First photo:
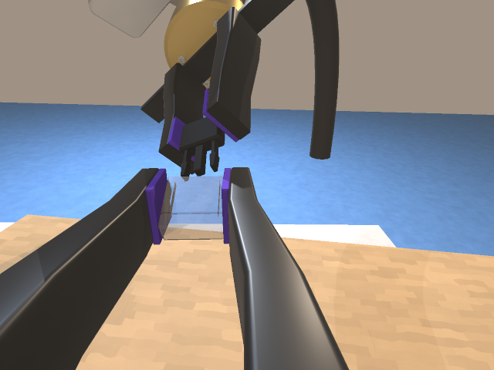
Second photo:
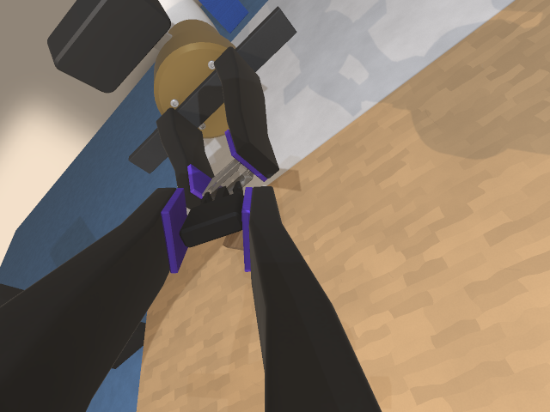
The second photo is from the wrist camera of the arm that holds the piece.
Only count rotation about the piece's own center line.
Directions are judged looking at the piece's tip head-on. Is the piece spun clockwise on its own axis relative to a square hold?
yes
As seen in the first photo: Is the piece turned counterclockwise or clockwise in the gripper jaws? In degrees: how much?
19 deg clockwise
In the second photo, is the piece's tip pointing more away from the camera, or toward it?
away
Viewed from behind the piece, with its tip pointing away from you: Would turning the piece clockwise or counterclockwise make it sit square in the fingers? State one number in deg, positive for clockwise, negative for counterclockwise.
19
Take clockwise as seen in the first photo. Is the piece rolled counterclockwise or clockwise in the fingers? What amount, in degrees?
19 deg clockwise
